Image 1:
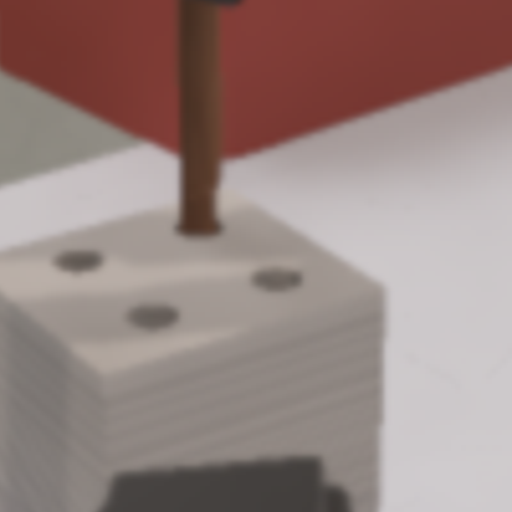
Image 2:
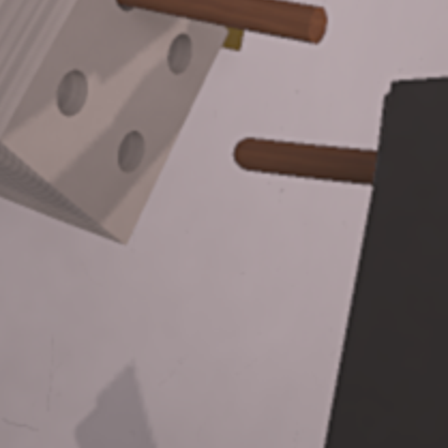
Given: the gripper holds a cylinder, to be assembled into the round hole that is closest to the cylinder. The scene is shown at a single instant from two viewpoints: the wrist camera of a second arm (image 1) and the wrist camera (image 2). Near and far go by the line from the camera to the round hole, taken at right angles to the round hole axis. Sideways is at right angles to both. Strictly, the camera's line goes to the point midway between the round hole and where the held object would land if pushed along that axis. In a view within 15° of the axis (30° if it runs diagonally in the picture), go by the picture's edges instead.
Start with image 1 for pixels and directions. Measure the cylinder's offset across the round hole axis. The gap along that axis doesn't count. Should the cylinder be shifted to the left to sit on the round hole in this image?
Yes
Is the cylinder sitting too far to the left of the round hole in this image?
No
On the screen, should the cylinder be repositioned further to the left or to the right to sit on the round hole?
It should be repositioned further to the left.
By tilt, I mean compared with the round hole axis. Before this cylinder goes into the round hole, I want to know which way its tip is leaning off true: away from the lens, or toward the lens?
Toward the lens
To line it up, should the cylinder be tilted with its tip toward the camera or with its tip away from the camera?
Tilt it 8° with its tip away from the camera.
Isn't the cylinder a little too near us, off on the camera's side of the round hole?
No
